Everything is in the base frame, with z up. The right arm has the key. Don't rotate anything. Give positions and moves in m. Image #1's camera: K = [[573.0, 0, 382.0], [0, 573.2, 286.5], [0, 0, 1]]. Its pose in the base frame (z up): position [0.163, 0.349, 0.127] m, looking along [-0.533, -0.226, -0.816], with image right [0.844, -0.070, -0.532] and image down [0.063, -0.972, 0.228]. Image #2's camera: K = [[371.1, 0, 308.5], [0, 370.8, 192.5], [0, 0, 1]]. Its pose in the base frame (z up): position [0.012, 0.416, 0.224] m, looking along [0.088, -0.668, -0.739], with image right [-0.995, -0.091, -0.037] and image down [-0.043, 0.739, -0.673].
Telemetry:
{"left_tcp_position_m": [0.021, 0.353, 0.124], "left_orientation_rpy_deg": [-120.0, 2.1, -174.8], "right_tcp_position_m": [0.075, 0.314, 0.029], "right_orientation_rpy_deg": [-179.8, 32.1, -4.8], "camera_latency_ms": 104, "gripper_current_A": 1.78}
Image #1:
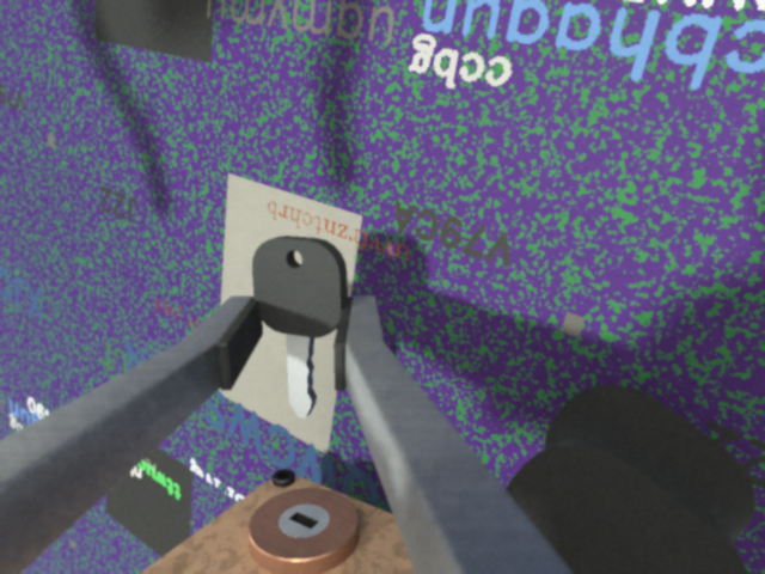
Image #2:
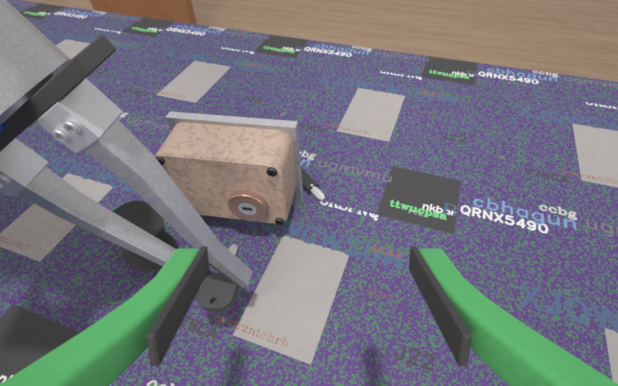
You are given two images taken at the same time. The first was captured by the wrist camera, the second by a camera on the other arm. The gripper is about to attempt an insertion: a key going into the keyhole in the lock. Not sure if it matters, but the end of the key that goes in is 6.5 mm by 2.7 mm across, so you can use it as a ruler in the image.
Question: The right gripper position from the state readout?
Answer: [0.075, 0.314, 0.029]
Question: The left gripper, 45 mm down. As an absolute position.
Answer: [0.021, 0.353, 0.079]
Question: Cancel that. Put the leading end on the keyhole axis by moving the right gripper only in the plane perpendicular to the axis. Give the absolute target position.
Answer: [0.075, 0.314, 0.031]
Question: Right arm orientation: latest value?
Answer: [-179.8, 32.1, -4.8]
